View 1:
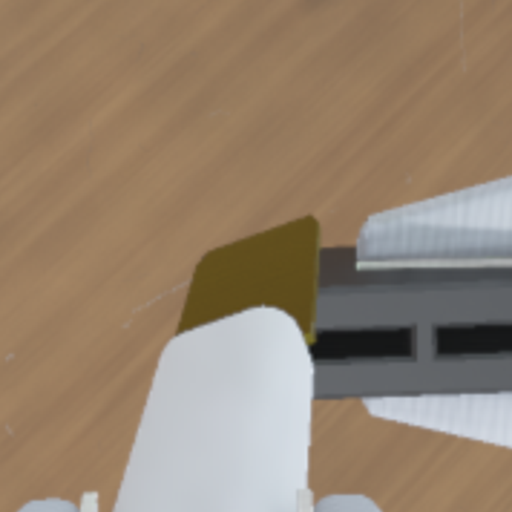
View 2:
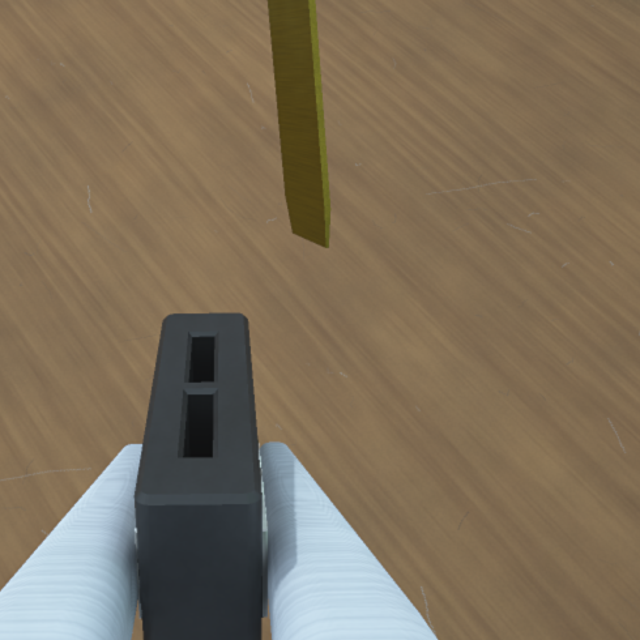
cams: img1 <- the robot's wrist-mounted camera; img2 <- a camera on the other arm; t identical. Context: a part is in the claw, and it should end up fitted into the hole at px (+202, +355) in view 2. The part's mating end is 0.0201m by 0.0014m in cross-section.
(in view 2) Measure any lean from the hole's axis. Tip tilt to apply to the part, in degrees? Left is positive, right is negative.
+6°
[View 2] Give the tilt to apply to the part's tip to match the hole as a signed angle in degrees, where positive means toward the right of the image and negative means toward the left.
-6°
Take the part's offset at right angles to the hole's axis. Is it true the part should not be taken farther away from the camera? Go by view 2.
Yes
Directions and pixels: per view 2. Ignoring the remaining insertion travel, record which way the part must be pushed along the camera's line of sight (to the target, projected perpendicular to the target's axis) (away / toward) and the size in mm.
Toward, 14.0 mm
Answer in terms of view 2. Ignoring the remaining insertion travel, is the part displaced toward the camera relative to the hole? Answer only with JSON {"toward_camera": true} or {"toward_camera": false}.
{"toward_camera": false}
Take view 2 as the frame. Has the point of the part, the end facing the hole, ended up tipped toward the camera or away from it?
Toward the camera
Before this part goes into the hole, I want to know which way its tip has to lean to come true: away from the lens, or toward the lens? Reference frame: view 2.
Away from the lens
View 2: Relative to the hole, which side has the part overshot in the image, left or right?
Right
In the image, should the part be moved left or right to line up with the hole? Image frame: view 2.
Left
